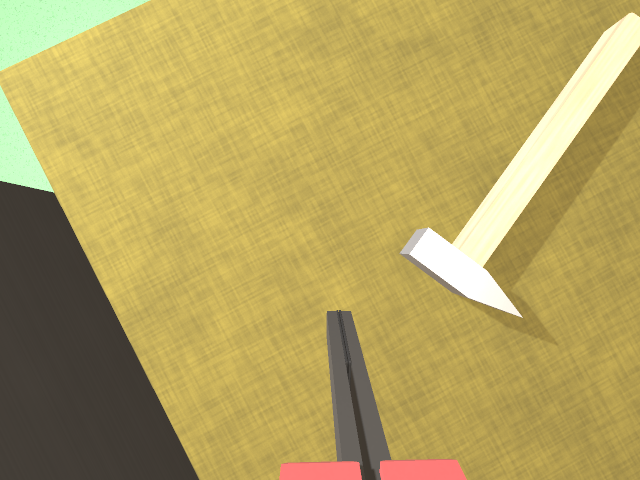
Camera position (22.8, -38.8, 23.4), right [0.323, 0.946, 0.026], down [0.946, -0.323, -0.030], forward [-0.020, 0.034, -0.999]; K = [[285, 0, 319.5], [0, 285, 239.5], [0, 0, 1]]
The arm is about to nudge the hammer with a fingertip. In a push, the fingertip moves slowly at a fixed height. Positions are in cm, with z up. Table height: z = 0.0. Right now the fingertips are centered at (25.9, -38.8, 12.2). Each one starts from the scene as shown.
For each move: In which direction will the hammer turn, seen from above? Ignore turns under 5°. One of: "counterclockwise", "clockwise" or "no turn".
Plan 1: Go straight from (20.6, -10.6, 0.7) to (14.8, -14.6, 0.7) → counterclockwise
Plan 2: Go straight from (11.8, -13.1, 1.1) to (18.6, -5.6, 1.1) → clockwise
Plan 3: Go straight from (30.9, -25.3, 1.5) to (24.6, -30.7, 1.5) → clockwise
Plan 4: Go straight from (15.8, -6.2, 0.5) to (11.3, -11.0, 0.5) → counterclockwise
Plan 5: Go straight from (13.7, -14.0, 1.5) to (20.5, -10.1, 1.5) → clockwise
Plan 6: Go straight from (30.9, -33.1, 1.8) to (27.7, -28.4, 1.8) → no turn
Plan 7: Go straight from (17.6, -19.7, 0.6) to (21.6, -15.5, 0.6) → clockwise
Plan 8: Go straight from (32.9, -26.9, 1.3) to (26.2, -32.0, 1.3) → no turn
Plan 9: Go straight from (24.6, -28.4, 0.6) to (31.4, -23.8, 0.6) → clockwise
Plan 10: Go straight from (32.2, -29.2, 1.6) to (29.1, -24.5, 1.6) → counterclockwise
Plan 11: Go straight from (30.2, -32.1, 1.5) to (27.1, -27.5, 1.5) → no turn
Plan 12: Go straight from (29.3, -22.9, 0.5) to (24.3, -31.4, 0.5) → counterclockwise
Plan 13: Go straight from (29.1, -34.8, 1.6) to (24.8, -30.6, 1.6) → clockwise
